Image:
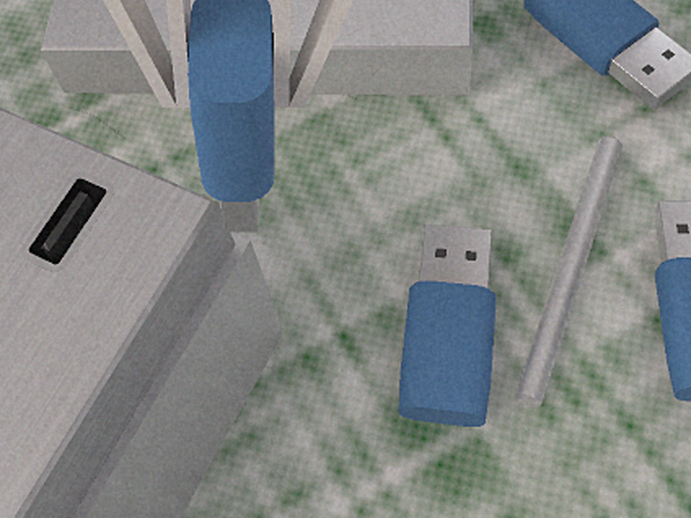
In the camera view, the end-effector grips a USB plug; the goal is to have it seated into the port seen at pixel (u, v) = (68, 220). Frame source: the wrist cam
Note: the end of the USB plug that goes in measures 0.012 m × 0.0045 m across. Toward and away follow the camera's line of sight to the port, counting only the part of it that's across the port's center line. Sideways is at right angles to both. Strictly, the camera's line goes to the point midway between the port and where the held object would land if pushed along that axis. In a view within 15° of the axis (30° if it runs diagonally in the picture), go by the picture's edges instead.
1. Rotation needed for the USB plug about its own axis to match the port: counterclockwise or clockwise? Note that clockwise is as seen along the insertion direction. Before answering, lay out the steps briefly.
Across its tip, its midline runs from (225, 191) to (258, 191)
Matched to the port, that would run from (227, 184) to (256, 198)
So it's rolled about 28° counterclockwise
Answer: clockwise
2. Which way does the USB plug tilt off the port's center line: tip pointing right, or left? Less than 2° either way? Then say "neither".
left
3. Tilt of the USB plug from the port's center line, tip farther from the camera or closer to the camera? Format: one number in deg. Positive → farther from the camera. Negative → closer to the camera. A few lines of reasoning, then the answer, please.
Tip at (242, 191)
30 mm back along its center line: (232, 67)
If it were straight, that would be at (195, 57)
The difference has a component of 23.6 px closer to the camera
At about 7.58 px/mm, that's 23.6 / 7.58 = 3.1 mm
Its upper end leans asin(3.1 / 30) = 6° that way, so its tip points farther from the camera
Answer: +6
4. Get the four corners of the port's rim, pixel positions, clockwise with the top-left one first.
(78, 177), (108, 190), (57, 266), (26, 251)
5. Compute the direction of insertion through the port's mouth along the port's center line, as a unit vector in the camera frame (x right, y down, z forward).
[0.13, 0.48, 0.87]
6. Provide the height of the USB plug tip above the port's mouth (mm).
1.9 mm
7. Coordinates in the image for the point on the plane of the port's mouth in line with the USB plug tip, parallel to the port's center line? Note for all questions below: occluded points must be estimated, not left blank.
(244, 198)
